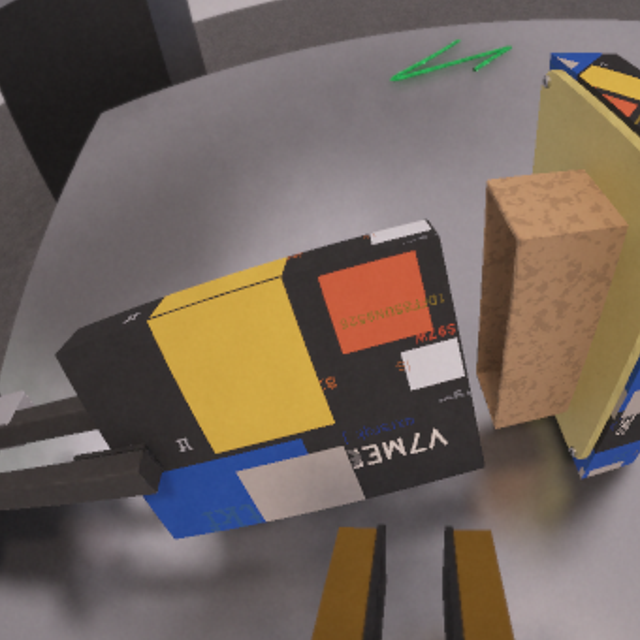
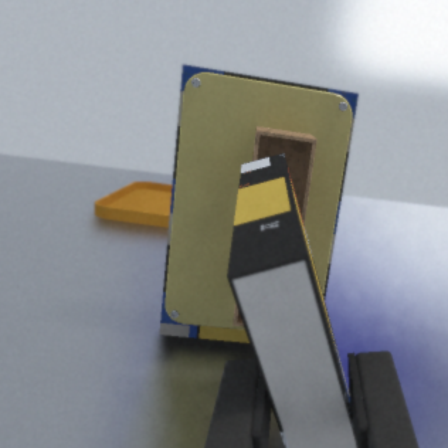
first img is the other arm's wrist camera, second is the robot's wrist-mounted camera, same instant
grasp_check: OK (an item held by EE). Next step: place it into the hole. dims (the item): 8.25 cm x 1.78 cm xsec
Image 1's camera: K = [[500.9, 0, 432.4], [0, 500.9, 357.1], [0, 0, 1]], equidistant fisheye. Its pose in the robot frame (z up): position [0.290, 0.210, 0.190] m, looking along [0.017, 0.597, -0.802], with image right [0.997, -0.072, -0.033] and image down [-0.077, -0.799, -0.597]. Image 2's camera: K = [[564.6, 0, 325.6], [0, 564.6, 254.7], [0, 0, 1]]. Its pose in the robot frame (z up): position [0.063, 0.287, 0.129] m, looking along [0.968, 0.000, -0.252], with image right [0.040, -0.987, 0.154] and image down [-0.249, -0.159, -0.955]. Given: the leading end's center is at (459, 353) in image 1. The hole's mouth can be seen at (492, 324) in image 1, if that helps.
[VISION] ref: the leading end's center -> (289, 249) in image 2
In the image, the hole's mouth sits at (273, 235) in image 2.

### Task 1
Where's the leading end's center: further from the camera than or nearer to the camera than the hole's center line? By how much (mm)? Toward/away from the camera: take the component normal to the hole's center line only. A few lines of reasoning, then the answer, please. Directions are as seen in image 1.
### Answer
Image 1: leading end at (459, 353), hole at (492, 324)
Image 2: leading end at (289, 249), hole at (273, 235)
Let g be the gap along the axis, d the offset away from image 1's camera, and s the offset downward in image 1
s ≈ 6.8 mm
In image 1 it looks 11.6 mm out along the axis: 0.97 g + 0.24 d - 0.01 s = 11.6
In image 2 it looks 6.2 mm across the axis (right is positive): -0.78 d + 0.63 s = 6.2
Solving: g = 12.6 mm, d = -2.5 mm
Answer: 2.5 mm nearer
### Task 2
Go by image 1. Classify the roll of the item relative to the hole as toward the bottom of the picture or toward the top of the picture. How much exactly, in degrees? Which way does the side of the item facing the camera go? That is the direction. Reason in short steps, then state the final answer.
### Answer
Across its leading end, its midline runs from (433, 226) to (479, 450)
Matched to the hole, that would run from (447, 255) to (467, 417)
So it's rolled about 23° toward the top of the picture
Answer: 23 degrees up
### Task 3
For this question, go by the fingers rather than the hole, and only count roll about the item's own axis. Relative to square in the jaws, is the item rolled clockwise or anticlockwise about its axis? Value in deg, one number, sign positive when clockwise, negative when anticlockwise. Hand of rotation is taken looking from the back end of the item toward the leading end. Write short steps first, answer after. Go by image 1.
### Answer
Across its leading end, its midline runs from (433, 226) to (479, 450)
Square in the fingers, that would run from (439, 237) to (473, 435)
So it's rolled about 11° anticlockwise
Answer: -11
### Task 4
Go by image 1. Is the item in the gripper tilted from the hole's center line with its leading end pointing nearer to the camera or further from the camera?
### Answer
Nearer
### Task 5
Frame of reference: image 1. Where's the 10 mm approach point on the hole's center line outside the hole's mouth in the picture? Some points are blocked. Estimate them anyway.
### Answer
(462, 330)
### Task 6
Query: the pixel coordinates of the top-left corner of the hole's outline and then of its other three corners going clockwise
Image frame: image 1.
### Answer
(487, 189), (516, 241), (493, 422), (477, 374)
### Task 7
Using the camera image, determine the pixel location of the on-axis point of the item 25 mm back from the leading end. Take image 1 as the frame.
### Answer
(381, 374)
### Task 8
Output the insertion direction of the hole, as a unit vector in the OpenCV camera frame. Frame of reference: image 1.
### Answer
[0.97, -0.20, 0.11]
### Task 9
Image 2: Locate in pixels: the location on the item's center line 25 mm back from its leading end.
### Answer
(292, 271)
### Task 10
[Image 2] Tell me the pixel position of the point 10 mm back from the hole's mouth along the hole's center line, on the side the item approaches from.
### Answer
(274, 241)
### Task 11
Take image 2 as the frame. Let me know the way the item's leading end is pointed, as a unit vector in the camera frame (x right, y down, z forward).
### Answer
[-0.11, -0.35, 0.93]
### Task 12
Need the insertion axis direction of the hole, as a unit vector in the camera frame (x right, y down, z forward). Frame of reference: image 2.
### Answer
[-0.12, -0.27, 0.96]
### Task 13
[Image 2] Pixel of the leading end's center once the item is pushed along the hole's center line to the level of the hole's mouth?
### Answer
(287, 242)
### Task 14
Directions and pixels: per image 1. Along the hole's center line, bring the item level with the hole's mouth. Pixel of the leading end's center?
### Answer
(498, 345)
